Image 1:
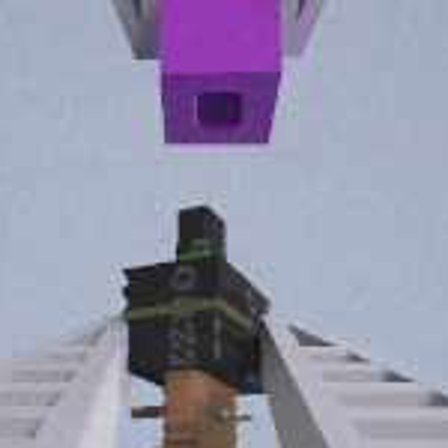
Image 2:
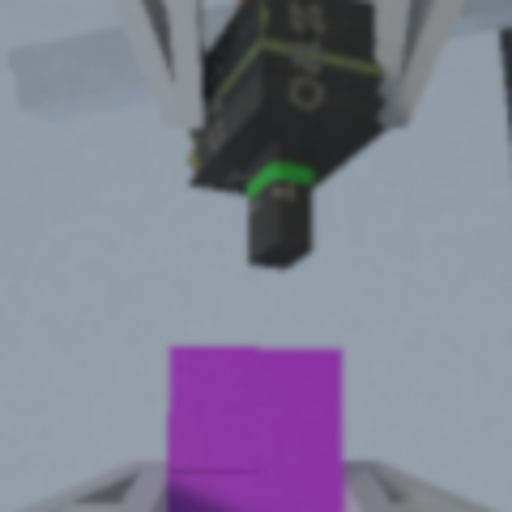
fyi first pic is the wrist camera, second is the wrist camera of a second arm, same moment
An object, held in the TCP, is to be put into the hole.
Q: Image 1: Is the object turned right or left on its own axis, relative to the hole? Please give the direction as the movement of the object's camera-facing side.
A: Left
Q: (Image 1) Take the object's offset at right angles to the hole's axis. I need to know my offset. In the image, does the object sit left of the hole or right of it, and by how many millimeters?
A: Left of it, 3 mm
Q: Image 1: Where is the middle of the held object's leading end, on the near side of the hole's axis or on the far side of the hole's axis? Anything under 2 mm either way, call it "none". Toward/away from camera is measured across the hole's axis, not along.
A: Far side
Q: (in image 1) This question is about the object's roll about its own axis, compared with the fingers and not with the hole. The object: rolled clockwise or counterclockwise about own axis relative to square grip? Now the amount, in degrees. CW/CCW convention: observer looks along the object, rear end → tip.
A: Counterclockwise, 24°
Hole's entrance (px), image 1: (218,111)
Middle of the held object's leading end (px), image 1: (202,218)
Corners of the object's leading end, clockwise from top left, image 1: (176,210), (207,204), (226,225), (196,230)
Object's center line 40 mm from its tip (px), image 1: (201,438)
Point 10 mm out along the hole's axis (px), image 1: (218,163)
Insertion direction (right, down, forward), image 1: [0.01, -0.97, 0.22]
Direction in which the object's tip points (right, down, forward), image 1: [0.01, -0.97, 0.25]
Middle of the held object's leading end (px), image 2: (279,258)
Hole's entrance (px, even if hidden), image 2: (256,371)
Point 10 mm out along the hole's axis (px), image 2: (257,293)
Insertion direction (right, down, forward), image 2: [0.00, 0.99, -0.11]
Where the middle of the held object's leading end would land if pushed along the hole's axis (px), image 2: (279,384)
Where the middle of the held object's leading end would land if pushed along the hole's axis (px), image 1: (201,132)
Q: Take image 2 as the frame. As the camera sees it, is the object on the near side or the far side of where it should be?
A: the far side
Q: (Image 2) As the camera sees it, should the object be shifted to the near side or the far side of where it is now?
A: the near side
